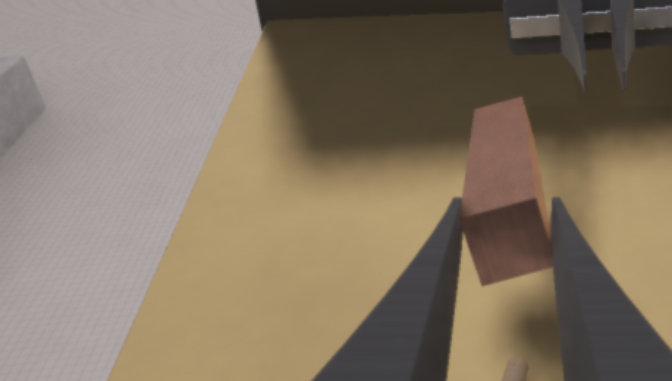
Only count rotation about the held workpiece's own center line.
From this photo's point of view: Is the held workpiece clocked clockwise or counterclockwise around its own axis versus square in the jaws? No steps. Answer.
Counterclockwise
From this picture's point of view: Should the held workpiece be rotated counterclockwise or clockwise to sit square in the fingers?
Clockwise
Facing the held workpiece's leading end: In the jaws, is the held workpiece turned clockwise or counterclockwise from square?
Clockwise
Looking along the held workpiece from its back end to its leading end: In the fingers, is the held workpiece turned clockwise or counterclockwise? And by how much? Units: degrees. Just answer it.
16.3° counterclockwise
